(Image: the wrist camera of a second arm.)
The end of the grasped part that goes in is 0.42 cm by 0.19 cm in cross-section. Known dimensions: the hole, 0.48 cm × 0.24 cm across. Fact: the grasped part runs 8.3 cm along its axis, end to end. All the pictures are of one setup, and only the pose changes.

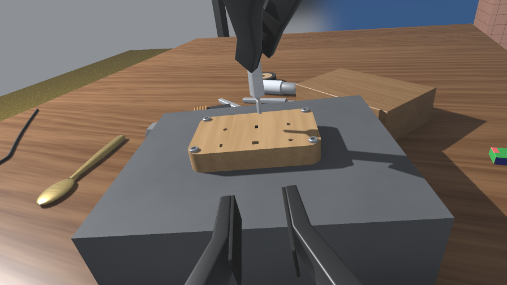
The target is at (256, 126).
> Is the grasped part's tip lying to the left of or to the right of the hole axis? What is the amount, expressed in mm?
3.4 mm right
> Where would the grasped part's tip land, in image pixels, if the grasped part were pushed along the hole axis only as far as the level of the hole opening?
(261, 129)
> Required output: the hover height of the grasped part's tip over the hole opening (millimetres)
13.5

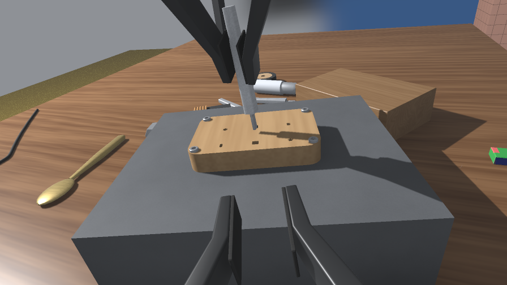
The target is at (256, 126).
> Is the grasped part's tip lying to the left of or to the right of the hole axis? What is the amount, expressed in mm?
1.1 mm left
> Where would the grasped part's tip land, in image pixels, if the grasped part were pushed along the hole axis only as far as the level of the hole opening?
(255, 132)
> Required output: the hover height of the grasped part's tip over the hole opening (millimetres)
3.0

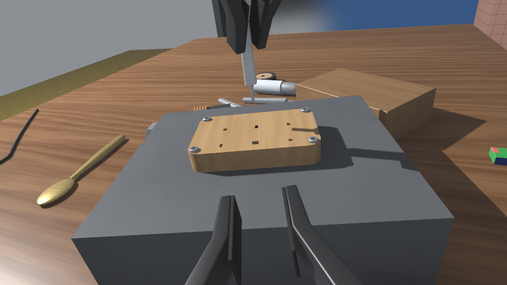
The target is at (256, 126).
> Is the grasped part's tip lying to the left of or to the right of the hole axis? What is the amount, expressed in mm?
0.1 mm left
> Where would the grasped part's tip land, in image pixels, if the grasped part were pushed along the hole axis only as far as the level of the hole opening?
(256, 126)
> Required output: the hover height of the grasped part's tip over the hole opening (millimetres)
21.1

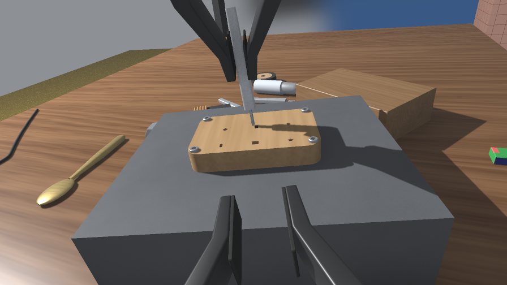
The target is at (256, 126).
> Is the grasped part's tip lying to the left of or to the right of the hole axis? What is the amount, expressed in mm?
2.2 mm left
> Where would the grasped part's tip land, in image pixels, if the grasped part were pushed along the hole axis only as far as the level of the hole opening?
(253, 126)
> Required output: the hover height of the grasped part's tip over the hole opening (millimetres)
1.2

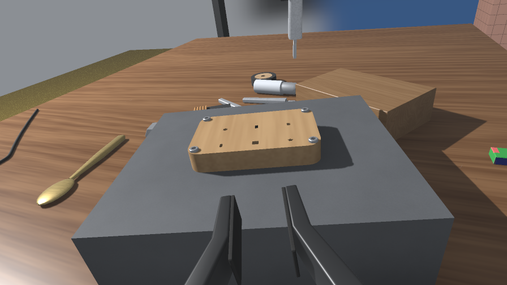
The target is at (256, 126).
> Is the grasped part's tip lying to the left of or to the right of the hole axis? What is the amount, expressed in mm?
31.3 mm right
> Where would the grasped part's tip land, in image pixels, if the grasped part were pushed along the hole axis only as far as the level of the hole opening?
(297, 123)
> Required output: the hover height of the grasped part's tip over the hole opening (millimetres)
49.8

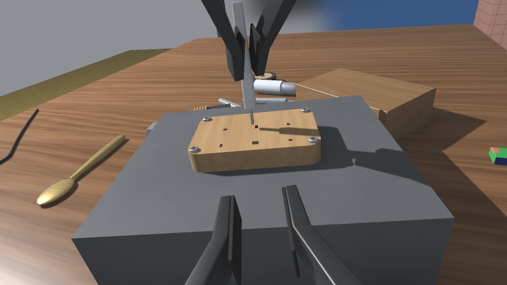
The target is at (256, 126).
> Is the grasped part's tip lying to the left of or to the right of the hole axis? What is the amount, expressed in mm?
2.5 mm left
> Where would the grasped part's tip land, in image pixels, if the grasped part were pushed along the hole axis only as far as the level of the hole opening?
(253, 128)
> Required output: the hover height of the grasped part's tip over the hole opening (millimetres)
4.2

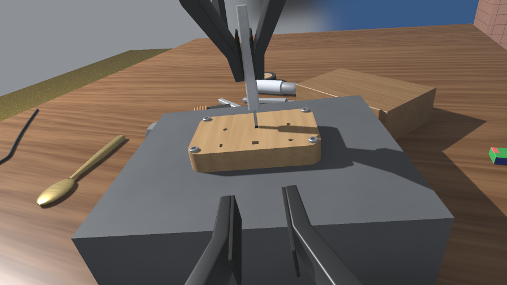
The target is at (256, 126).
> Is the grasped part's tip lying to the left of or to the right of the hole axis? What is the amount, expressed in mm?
0.0 mm
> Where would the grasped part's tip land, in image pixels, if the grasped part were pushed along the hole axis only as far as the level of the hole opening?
(256, 126)
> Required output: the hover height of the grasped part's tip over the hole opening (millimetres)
1.9

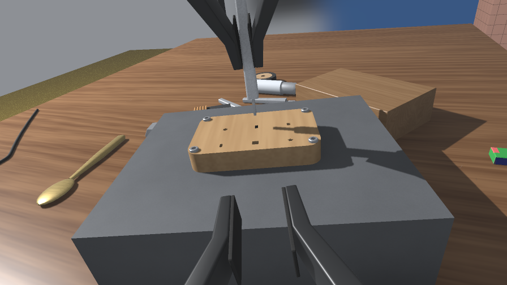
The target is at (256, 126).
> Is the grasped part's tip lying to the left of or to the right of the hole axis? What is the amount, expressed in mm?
0.1 mm right
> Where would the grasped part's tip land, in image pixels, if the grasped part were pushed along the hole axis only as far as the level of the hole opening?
(256, 126)
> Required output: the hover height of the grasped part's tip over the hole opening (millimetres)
10.5
